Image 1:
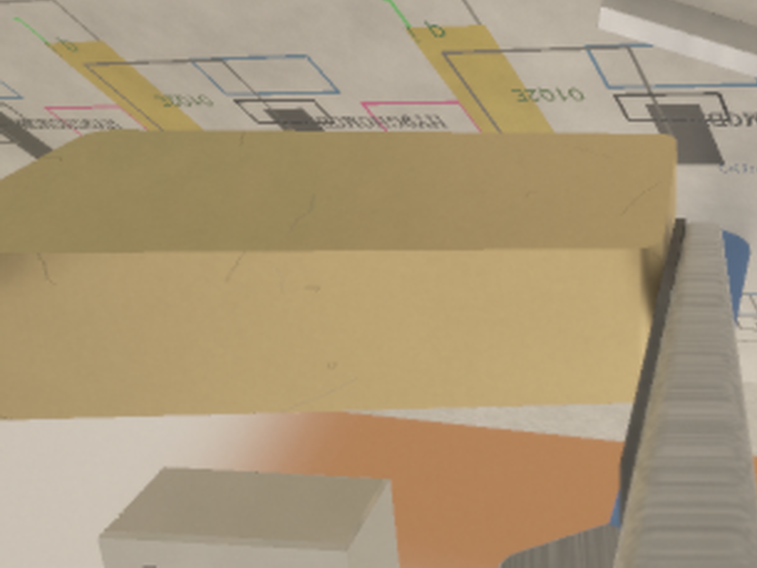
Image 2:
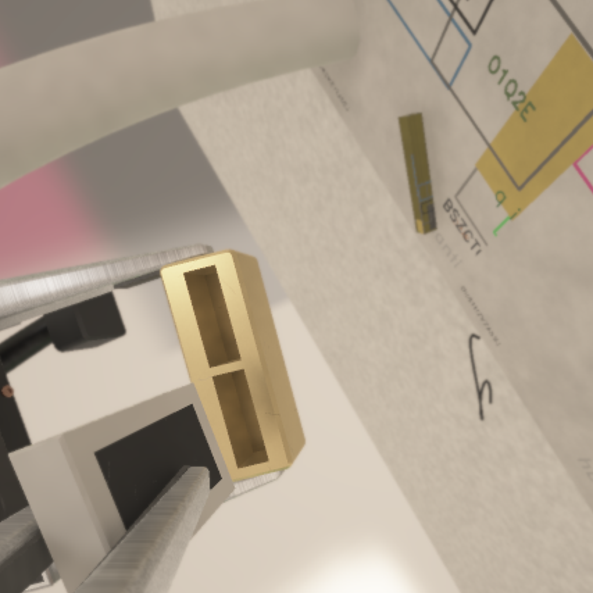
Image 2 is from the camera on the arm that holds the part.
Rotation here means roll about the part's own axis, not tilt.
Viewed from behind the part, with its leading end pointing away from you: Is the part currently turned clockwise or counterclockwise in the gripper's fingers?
counterclockwise
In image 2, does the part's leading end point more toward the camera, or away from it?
away
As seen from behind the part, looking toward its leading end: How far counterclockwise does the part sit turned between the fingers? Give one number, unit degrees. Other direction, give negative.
21
